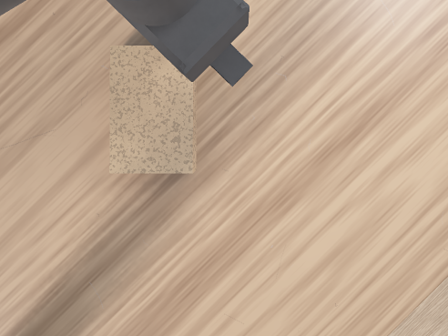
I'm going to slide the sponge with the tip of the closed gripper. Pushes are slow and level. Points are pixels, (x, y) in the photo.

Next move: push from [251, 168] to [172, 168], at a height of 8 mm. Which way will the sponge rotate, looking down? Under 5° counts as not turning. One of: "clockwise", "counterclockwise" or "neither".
clockwise
